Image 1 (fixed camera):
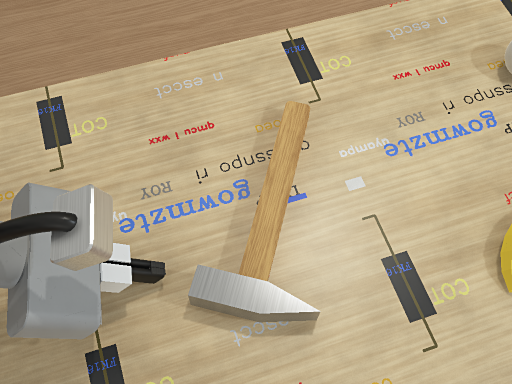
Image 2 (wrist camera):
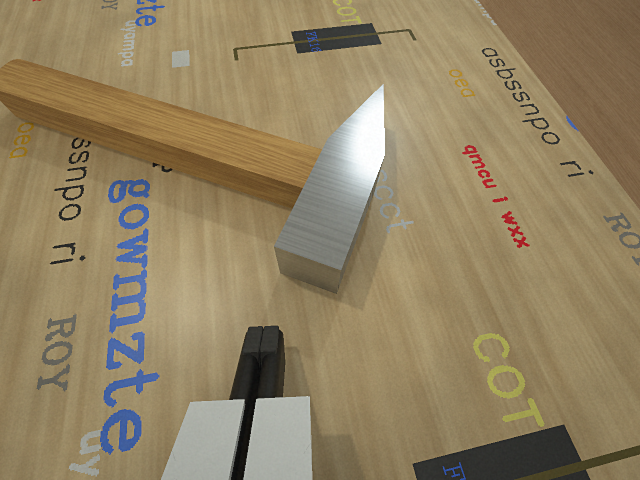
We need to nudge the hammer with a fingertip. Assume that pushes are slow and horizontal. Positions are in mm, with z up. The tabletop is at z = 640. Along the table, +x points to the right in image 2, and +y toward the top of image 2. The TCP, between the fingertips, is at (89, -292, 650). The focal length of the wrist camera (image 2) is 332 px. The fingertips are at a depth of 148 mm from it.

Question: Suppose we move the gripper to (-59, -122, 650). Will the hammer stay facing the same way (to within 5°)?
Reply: No.

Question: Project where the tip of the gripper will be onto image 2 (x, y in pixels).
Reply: (65, 87)

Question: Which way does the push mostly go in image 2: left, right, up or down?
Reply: up

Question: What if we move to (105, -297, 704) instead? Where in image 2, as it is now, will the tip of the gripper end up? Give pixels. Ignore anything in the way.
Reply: (295, 334)
